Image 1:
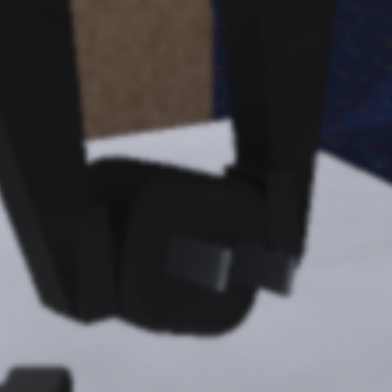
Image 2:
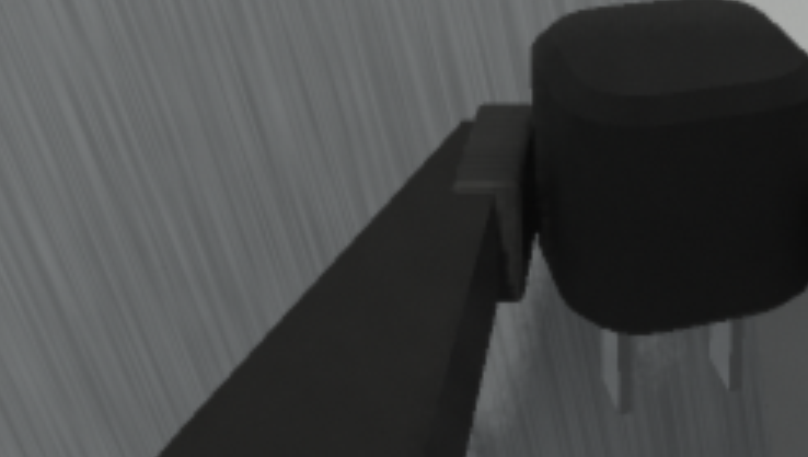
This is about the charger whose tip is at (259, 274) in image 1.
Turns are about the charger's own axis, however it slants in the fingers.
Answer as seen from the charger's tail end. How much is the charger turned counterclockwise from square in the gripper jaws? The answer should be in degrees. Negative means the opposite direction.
+18.1
